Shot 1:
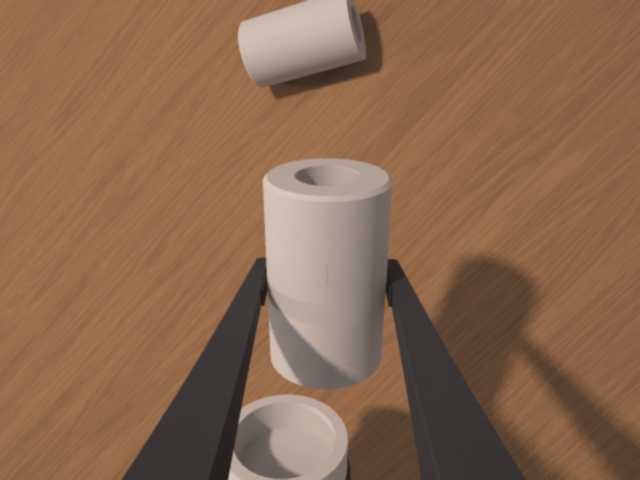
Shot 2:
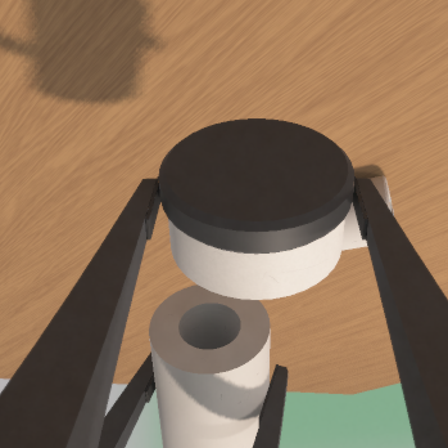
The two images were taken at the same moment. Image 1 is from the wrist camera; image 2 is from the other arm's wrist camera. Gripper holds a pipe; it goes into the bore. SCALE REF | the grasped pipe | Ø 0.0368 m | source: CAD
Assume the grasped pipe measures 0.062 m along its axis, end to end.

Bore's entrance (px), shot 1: [284, 437]
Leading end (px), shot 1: [325, 352]
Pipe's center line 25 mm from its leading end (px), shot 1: [326, 287]
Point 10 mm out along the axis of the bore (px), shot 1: [283, 416]
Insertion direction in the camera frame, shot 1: [0.00, 0.90, 0.43]
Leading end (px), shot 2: [209, 325]
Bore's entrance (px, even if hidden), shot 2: [256, 238]
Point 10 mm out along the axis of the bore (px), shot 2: [256, 266]
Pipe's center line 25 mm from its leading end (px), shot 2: [212, 379]
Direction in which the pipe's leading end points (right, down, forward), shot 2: [0.00, -0.83, -0.56]
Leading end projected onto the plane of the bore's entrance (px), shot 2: [204, 228]
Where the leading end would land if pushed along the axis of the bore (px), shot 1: [325, 437]

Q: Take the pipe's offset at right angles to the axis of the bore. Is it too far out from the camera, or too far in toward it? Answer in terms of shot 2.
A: Too far out from the camera, 5 mm.

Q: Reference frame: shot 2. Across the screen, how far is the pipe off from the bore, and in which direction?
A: 14 mm to the left

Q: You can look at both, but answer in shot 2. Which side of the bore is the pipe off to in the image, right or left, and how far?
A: Left, 14 mm

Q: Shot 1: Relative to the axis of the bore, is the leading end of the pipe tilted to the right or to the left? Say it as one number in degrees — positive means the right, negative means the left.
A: 0
